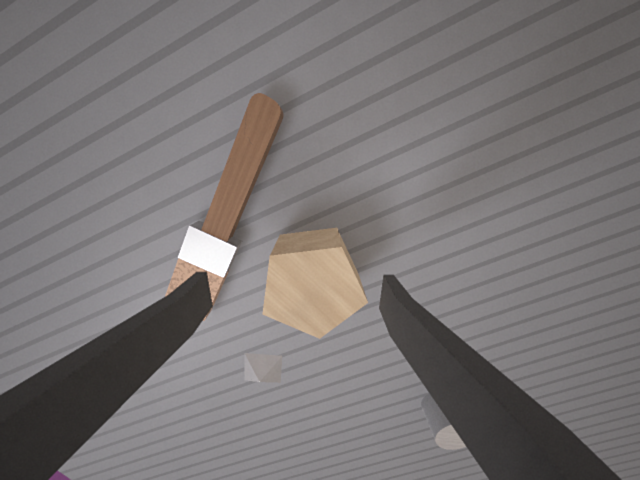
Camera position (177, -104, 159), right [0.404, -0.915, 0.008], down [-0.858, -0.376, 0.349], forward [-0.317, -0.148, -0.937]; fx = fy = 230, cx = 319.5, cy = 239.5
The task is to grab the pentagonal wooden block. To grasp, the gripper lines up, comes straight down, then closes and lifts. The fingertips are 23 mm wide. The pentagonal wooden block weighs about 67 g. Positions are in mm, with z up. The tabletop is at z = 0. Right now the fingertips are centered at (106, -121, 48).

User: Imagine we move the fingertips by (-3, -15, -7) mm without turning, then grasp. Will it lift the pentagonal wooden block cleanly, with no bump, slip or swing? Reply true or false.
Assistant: false
